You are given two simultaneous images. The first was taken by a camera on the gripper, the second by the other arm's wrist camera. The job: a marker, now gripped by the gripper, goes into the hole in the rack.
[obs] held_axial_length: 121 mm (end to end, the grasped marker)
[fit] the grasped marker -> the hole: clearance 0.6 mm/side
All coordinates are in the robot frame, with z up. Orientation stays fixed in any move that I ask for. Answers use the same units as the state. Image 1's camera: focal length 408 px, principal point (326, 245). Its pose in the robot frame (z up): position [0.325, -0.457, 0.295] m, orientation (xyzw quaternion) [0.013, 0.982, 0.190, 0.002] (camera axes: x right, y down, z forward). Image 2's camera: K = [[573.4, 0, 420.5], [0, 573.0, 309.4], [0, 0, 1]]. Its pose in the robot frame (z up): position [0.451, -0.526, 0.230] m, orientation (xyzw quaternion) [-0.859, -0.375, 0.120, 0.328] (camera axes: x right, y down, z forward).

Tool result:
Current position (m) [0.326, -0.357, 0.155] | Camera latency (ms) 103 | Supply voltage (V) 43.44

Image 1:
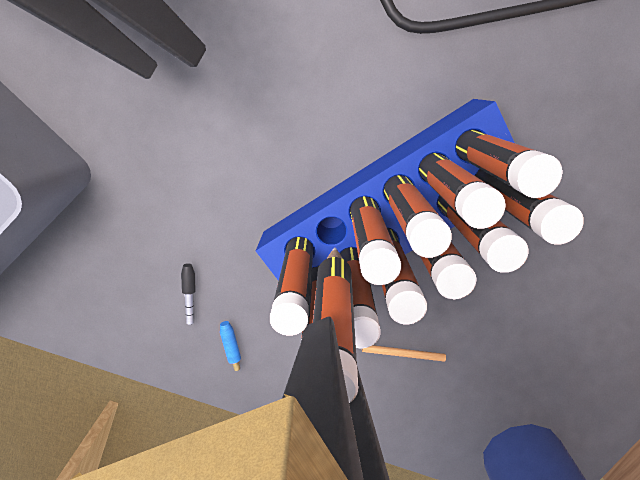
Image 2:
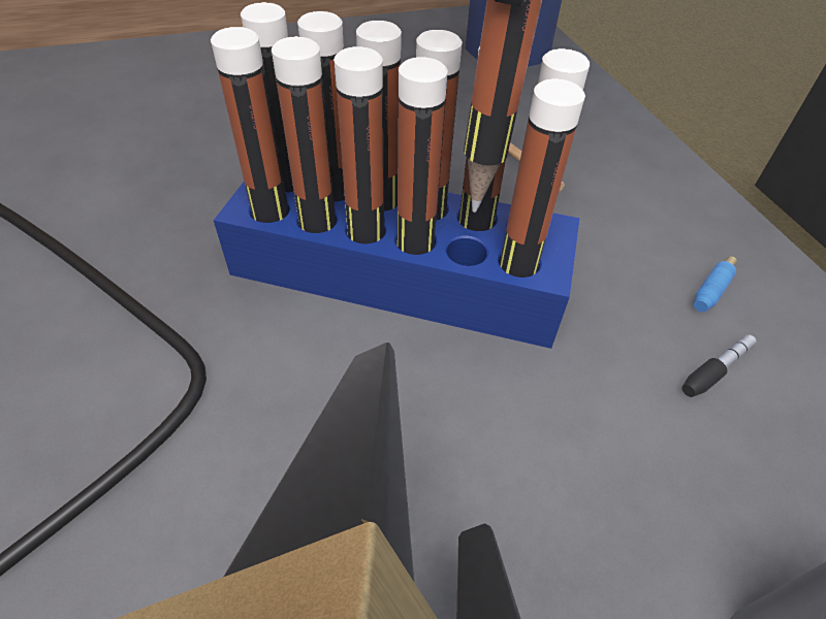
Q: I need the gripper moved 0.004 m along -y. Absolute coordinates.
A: [0.326, -0.361, 0.155]
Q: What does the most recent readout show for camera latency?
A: 103 ms
